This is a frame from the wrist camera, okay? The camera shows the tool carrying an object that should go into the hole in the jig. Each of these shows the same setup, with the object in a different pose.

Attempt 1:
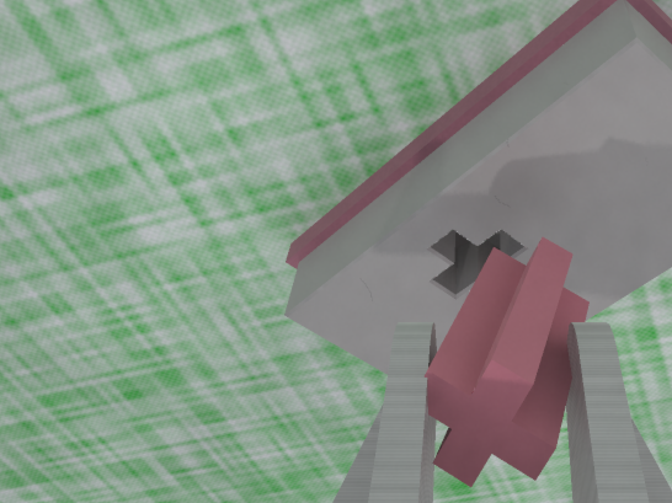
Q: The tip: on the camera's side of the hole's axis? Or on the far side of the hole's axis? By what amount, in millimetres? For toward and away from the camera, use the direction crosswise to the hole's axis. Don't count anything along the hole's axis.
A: 8.2 mm to the camera's side
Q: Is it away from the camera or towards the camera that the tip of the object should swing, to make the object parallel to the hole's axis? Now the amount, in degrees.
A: 20.1° towards
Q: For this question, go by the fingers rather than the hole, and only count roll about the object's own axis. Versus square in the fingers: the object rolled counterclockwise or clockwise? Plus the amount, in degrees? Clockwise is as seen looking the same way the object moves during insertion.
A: 25.5° clockwise
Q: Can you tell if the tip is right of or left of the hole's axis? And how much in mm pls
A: 9.6 mm right
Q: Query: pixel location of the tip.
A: (533, 287)

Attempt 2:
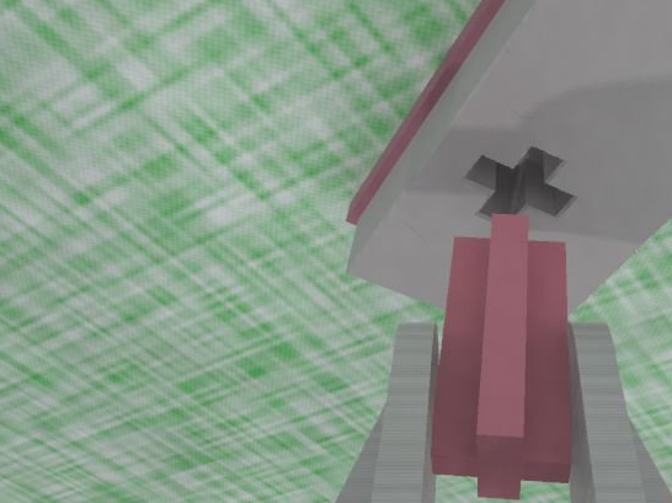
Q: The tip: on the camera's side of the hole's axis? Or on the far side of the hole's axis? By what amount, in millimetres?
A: 3.0 mm to the far side
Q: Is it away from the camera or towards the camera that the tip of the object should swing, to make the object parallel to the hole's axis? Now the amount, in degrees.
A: 3.2° away
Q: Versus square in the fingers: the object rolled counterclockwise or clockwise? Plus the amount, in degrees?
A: 0.2° counterclockwise
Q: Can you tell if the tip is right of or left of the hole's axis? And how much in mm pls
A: 1.6 mm left
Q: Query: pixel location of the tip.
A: (509, 250)

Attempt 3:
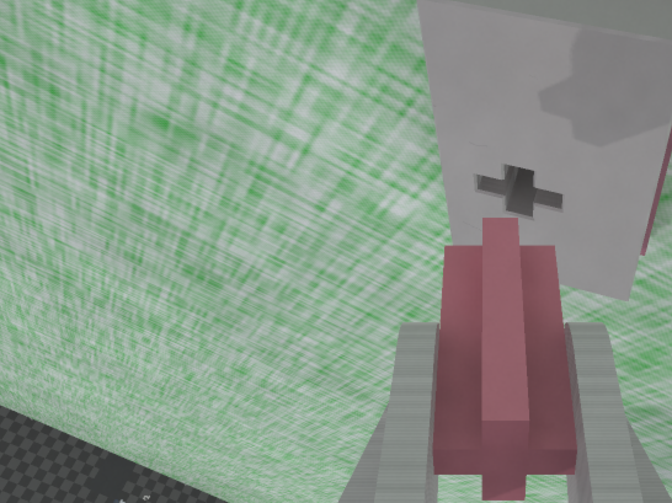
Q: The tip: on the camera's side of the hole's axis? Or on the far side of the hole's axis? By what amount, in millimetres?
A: 21.0 mm to the camera's side
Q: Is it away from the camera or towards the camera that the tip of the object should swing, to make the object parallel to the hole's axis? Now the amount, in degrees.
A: 19.1° towards
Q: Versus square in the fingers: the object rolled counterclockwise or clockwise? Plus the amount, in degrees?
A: 0.0°
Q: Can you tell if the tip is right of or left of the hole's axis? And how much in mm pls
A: 0.2 mm right
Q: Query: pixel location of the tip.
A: (499, 257)

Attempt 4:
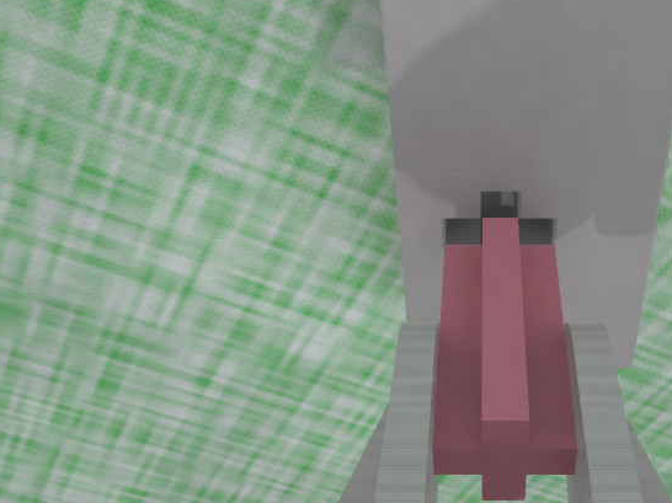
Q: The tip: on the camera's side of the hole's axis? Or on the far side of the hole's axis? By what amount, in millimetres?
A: 0.0 mm
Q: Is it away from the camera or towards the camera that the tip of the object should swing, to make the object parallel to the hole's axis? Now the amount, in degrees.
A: 0.0°
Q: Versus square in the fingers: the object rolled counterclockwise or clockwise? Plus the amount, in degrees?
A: 0.0°
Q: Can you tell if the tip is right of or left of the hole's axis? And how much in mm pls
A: 0.0 mm
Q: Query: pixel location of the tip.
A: (499, 257)

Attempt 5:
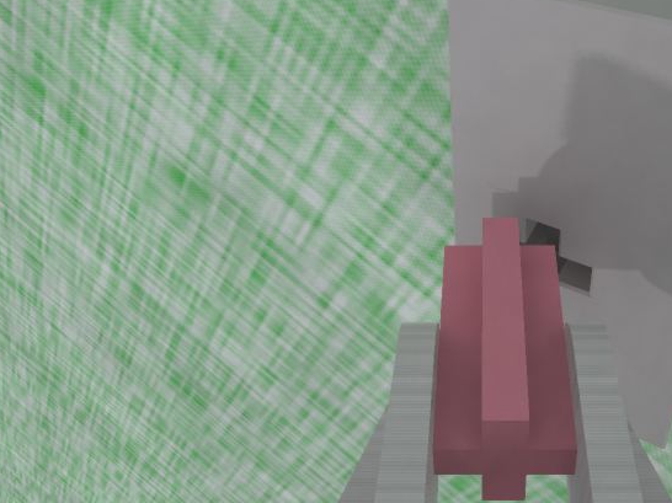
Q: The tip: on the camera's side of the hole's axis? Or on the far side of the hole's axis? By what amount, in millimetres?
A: 4.3 mm to the camera's side
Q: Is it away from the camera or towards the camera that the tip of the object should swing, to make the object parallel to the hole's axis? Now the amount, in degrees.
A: 9.5° towards
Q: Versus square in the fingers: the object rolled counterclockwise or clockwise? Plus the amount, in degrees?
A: 0.0°
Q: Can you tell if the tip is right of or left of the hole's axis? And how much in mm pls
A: 6.2 mm left
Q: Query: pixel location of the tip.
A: (499, 257)

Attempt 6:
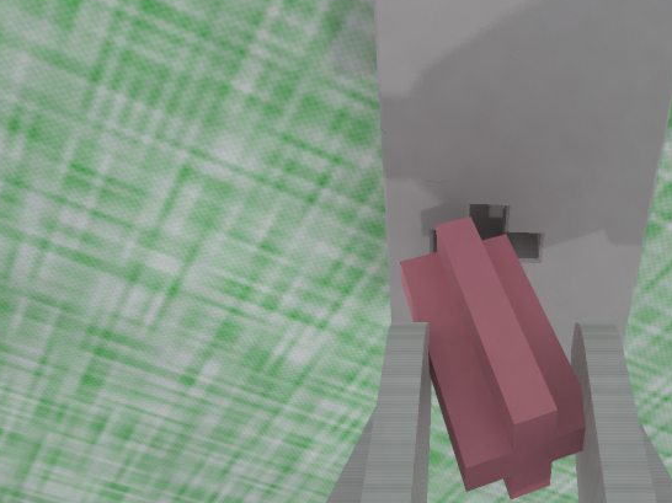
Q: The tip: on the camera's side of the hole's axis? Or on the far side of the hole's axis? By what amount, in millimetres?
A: 2.2 mm to the camera's side
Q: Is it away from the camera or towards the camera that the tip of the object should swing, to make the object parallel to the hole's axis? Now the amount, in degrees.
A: 0.9° away
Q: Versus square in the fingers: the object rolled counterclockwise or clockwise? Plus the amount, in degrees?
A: 0.3° clockwise
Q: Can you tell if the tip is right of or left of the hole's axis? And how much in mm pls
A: 5.1 mm left
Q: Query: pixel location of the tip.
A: (454, 259)

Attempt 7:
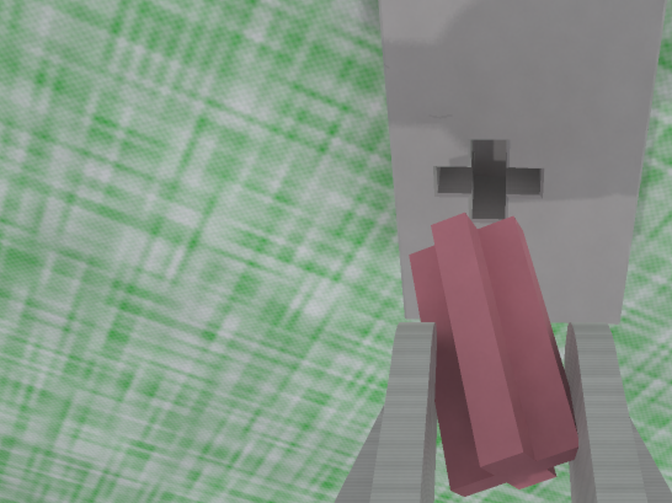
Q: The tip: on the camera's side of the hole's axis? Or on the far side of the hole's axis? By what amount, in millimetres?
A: 0.2 mm to the far side
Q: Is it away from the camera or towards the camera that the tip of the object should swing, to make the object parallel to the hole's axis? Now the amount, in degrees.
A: 15.4° away
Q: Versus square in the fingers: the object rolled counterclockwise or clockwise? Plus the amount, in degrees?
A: 18.0° counterclockwise
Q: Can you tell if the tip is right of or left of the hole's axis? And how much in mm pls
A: 3.1 mm left
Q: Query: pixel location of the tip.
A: (466, 242)

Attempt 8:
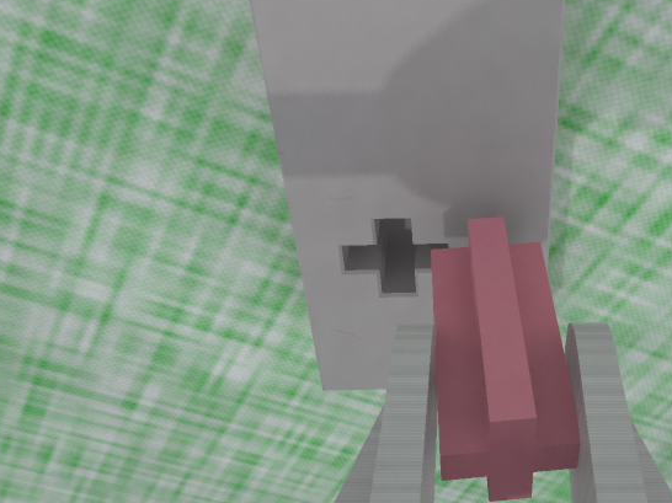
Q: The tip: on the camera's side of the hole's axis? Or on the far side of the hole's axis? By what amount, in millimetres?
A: 6.4 mm to the camera's side
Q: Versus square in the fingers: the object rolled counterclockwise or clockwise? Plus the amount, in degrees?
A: 0.0°
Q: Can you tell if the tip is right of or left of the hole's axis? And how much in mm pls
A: 14.9 mm right
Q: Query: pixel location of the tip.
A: (485, 257)
